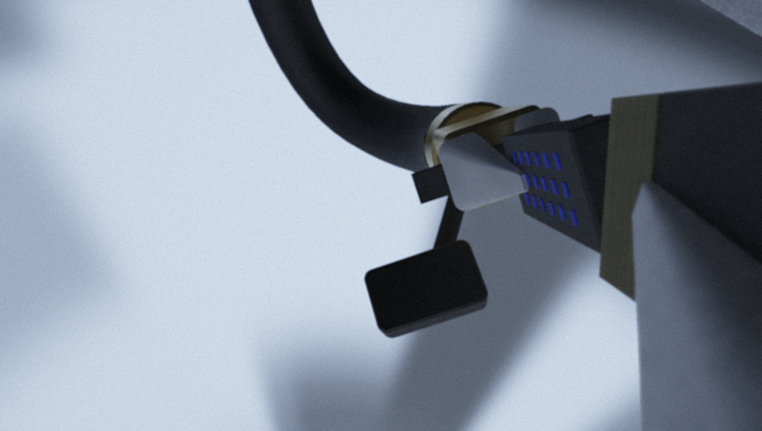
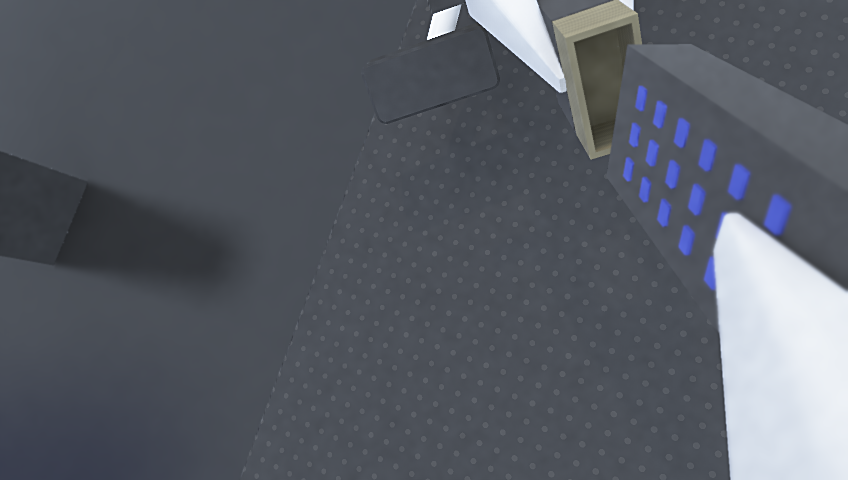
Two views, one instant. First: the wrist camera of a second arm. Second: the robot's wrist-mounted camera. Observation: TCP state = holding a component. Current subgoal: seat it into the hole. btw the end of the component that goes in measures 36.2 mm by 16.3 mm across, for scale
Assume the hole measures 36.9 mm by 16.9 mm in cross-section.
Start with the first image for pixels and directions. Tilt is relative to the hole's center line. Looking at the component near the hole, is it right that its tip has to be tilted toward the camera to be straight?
No
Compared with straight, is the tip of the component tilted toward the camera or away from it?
The tip is tilted 2° toward the camera.
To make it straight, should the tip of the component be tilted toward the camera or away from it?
The tip should be tilted 2° away from the camera.
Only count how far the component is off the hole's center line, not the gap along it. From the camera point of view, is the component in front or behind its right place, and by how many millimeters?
Behind, 2.7 mm
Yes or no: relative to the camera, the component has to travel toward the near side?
Yes
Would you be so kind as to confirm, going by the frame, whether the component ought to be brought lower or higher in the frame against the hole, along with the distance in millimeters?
Higher, 0.9 mm
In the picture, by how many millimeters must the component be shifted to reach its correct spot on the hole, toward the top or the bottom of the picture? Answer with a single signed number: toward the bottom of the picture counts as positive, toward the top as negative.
-0.9 mm
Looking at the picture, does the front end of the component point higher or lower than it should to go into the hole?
higher
